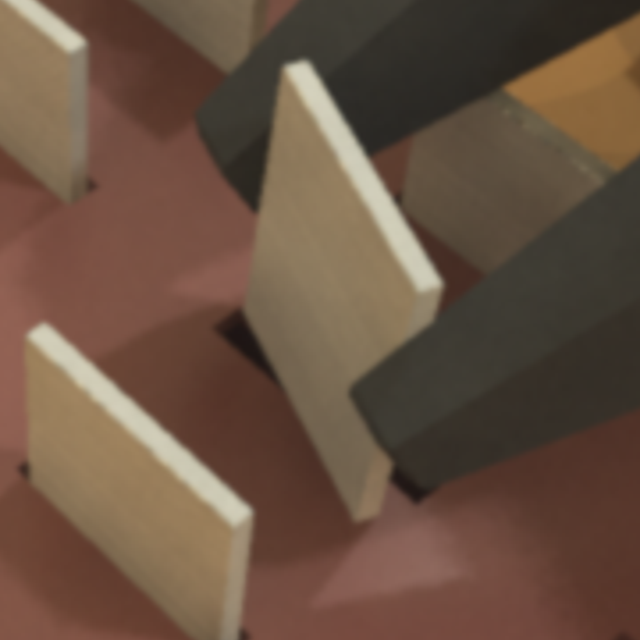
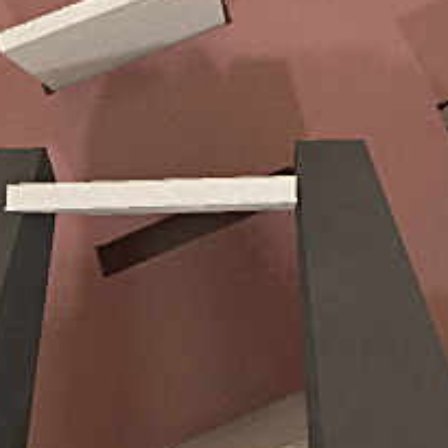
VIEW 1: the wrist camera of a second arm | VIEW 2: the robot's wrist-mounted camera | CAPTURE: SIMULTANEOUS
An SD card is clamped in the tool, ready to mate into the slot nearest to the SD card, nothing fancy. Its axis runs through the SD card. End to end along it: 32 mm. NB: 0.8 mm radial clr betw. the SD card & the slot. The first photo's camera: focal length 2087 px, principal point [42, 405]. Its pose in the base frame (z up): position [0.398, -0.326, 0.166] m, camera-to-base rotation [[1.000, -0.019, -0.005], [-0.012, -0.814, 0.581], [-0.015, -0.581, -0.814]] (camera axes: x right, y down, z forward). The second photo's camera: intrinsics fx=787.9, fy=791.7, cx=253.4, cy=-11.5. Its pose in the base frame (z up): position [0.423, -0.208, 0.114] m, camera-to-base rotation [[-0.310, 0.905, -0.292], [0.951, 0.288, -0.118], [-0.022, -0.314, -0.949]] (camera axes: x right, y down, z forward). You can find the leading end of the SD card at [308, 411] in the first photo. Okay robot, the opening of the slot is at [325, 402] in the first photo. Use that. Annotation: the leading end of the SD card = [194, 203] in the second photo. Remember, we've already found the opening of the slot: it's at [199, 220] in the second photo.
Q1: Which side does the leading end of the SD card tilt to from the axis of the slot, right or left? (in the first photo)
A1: Left
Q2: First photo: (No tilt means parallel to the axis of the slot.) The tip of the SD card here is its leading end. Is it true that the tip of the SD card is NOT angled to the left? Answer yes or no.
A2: no
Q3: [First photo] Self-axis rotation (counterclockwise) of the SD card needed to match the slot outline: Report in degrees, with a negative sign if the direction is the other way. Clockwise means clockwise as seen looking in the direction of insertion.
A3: 20.5
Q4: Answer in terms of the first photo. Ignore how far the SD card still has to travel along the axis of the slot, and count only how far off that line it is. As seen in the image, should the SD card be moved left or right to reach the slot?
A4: Right
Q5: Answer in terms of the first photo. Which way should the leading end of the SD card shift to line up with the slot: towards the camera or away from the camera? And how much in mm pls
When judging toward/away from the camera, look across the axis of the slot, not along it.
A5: 1.6 mm away
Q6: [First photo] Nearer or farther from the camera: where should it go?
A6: farther
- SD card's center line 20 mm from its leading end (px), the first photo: [338, 269]
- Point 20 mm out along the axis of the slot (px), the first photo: [349, 259]
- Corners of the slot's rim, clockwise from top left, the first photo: [210, 327], [240, 306], [447, 481], [416, 505]
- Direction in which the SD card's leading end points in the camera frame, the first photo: [-0.02, 0.58, 0.82]
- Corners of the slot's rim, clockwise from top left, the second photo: [93, 247], [291, 164], [303, 194], [103, 278]
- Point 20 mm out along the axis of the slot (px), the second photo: [181, 212]
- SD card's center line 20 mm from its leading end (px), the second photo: [170, 197]
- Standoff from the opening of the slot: 0.4 mm
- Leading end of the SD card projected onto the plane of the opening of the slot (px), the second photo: [194, 203]
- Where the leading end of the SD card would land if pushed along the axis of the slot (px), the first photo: [307, 414]
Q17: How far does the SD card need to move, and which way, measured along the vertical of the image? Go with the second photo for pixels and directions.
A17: 2.0 mm toward the bottom
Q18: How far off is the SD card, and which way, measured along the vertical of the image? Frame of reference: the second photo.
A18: 2.0 mm toward the top
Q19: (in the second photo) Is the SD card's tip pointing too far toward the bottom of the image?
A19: No
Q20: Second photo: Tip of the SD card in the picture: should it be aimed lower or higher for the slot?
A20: lower
